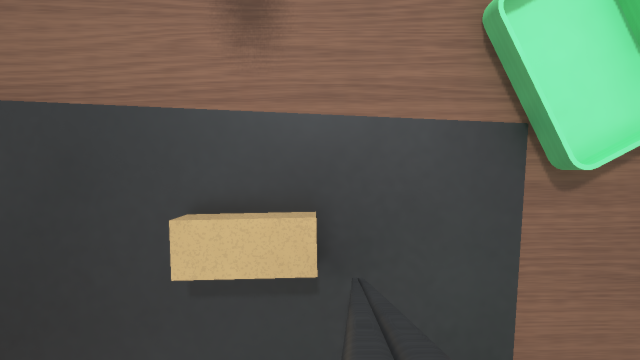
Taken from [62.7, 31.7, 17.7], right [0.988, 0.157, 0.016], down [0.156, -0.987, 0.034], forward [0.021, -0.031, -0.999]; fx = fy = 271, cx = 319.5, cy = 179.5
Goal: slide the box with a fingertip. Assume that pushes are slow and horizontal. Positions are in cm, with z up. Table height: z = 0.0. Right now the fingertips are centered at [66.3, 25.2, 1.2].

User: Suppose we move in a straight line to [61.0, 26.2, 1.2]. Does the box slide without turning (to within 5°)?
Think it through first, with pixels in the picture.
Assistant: The push goes from [357, 284] to [274, 254].
In the picture, it goes mostly left.
The center of mass is at [248, 243].
The push's line passes through the center of mass.
Pushing left, through the center of mass, slides it with almost no turn.
Answer: Yes.
